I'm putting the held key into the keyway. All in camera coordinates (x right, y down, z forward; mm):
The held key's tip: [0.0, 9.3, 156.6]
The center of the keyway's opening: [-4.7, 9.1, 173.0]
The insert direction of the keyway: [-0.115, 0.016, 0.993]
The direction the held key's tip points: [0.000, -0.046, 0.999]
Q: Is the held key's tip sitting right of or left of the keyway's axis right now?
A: right
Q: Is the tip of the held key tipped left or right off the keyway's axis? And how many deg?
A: 6.6 degrees right
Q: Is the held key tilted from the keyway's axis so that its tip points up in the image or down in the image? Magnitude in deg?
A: 3.5 degrees up
